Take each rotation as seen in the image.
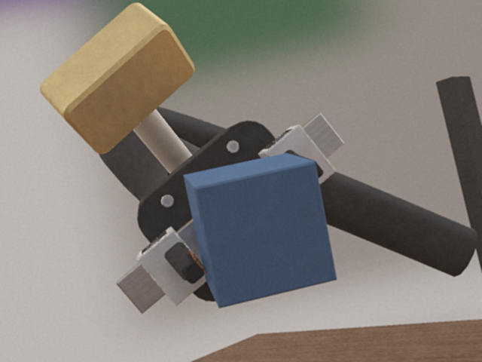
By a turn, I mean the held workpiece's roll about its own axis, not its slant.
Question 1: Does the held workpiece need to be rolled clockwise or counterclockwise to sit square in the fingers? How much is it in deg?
Counterclockwise, 27°

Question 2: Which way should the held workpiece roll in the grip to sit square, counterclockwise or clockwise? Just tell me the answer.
Counterclockwise
